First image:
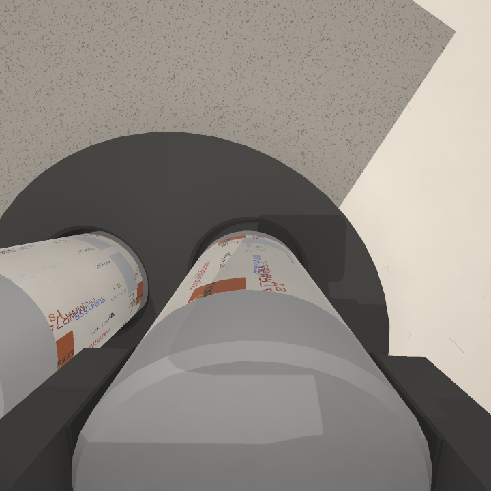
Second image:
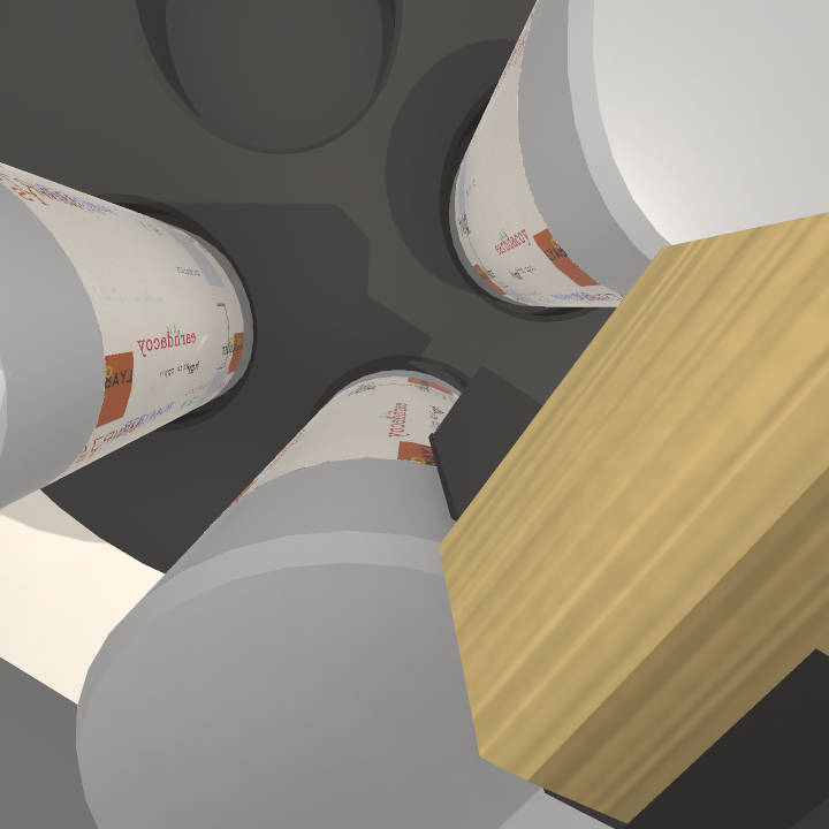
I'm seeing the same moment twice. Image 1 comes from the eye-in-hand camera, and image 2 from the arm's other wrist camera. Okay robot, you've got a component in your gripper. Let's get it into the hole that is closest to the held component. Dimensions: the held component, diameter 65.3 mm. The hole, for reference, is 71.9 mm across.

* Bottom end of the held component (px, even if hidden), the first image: [247, 283]
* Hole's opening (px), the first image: [247, 278]
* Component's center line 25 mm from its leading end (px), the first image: [247, 302]
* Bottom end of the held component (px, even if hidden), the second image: [400, 458]
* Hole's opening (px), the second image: [404, 457]
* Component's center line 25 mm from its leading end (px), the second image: [396, 488]
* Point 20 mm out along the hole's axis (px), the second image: [406, 480]
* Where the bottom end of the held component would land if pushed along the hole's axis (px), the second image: [399, 454]
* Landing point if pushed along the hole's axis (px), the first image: [247, 281]
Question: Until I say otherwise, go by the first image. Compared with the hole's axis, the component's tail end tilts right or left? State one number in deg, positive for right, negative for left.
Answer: 2
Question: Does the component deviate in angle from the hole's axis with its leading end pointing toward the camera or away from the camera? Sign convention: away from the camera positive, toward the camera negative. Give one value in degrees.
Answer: -3
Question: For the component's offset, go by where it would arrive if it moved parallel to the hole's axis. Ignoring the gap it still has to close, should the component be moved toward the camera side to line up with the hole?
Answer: Yes
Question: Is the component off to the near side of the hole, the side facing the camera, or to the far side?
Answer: far
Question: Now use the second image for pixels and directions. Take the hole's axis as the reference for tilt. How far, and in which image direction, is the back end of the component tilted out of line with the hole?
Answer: 3° to the left
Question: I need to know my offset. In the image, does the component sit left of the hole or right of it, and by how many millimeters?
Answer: Left of it, 1.7 mm
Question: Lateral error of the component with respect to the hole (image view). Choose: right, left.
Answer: Left
